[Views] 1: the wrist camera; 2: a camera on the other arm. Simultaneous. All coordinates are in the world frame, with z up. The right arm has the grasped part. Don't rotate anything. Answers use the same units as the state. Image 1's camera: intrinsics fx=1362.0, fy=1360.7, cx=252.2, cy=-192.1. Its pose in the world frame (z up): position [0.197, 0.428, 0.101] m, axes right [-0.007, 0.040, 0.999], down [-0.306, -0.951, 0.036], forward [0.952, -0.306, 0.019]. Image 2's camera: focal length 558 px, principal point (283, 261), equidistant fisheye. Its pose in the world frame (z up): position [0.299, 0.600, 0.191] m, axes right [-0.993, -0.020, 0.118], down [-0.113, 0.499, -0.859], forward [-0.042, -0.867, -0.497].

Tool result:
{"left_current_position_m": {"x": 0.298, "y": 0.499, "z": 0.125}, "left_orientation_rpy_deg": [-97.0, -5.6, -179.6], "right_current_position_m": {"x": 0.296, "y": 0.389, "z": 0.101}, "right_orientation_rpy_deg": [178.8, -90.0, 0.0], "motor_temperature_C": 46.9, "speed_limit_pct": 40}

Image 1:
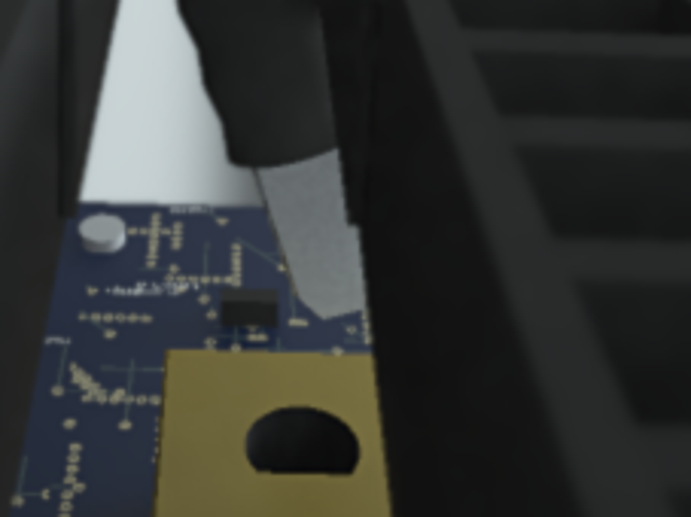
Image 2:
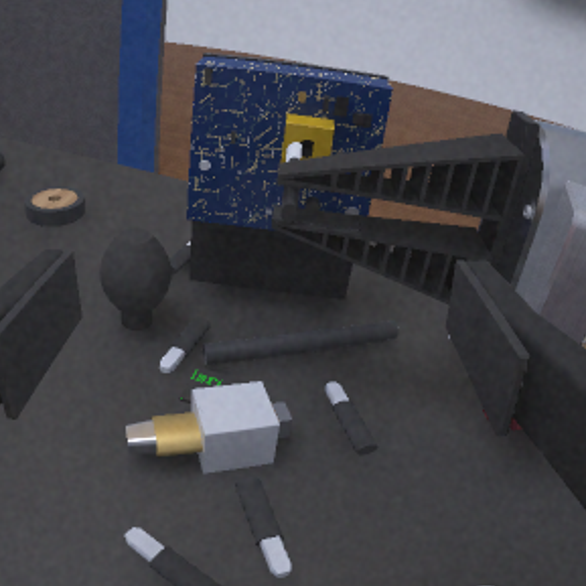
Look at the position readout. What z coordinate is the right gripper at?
0.101

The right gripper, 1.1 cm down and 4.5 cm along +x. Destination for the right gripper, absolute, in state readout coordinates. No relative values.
{"x": 0.341, "y": 0.389, "z": 0.090}
